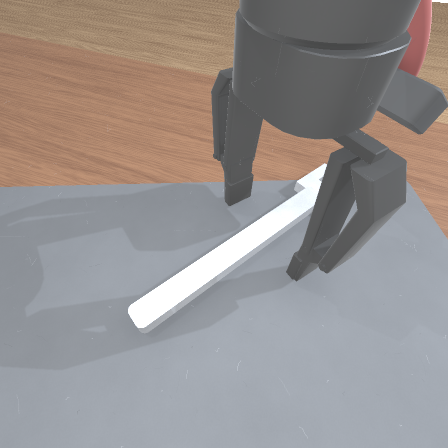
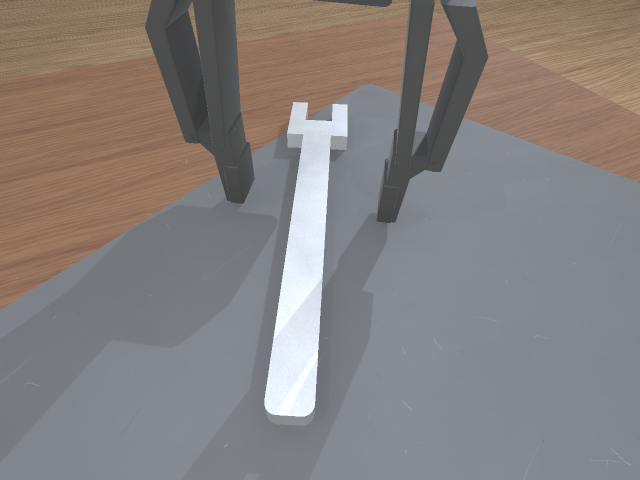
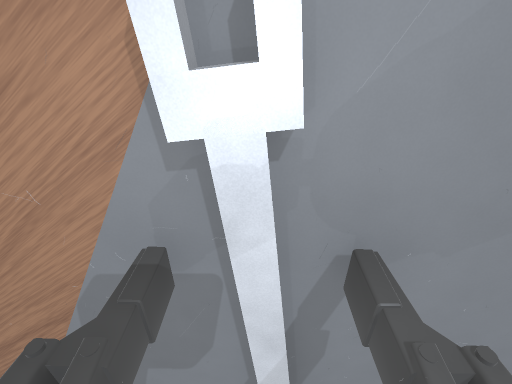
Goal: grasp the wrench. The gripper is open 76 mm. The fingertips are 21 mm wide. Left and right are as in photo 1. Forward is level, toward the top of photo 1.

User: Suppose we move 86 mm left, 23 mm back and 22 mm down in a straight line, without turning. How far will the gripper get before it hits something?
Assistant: About 30 mm
